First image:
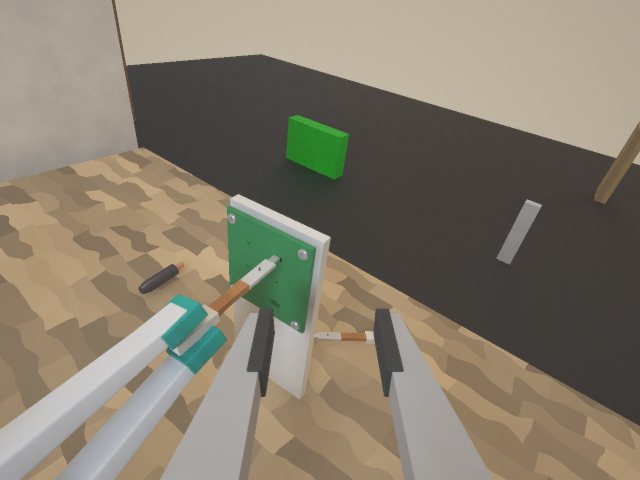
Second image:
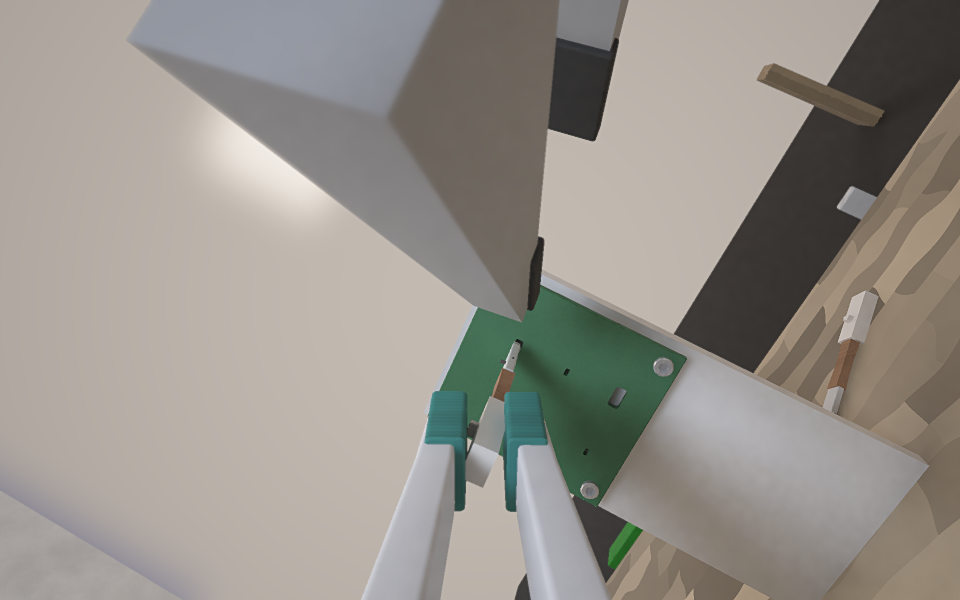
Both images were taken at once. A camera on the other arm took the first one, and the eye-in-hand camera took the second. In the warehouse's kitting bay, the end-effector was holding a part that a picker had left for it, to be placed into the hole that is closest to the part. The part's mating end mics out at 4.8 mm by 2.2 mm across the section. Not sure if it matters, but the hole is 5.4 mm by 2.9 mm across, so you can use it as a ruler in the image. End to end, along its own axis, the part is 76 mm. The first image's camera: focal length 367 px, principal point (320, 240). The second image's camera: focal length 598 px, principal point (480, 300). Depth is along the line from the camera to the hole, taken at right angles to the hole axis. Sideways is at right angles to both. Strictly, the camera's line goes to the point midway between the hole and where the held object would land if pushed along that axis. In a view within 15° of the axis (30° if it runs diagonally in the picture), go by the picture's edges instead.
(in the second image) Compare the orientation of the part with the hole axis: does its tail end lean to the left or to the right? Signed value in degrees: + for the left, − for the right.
-4

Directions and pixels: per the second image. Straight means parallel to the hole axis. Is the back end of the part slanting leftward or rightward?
It slants rightward.

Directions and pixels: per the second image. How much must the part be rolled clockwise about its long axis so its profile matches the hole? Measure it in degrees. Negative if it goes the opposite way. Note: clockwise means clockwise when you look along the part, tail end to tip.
3

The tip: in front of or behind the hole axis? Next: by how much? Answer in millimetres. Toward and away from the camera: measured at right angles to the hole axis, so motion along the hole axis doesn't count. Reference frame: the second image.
Behind, 0.7 mm

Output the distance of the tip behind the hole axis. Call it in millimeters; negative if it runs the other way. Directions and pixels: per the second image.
0.7

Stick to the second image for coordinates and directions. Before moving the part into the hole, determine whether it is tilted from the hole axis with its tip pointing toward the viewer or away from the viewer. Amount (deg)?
0°

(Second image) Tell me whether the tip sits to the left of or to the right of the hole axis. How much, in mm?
Left, 0.5 mm

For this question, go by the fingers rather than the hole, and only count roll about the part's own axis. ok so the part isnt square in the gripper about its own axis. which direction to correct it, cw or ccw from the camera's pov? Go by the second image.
ccw

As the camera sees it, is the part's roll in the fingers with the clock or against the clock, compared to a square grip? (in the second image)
with the clock

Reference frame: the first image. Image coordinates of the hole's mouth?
(278, 258)

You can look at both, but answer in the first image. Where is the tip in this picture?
(276, 257)

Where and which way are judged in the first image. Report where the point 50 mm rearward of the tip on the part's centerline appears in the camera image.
(213, 310)

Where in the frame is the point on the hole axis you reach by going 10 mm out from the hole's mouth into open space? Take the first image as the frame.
(267, 266)

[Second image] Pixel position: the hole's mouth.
(517, 346)

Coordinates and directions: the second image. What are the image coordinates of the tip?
(514, 348)

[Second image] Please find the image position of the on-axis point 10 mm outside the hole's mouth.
(511, 356)

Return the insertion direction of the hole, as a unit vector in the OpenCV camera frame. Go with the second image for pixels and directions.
[0.23, -0.23, 0.94]

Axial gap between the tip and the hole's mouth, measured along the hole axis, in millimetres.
0.2 mm

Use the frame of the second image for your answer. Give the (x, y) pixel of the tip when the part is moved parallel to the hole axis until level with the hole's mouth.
(514, 347)

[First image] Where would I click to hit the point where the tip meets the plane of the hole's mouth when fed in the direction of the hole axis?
(277, 257)

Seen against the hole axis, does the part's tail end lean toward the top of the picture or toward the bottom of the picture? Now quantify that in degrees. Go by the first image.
Down, 2°

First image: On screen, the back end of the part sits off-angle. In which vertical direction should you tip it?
Up
